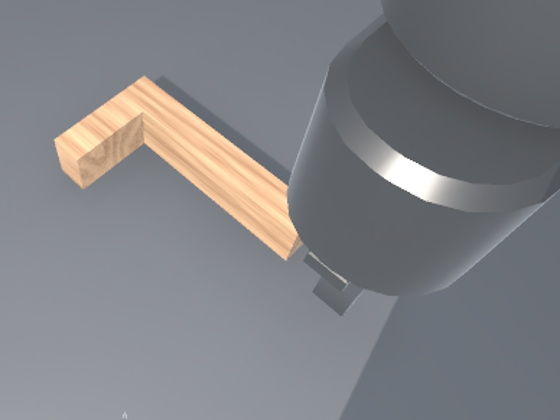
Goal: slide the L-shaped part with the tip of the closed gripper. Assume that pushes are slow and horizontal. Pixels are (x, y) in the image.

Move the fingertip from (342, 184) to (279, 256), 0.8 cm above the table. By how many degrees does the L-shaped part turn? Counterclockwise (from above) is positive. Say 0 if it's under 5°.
-22
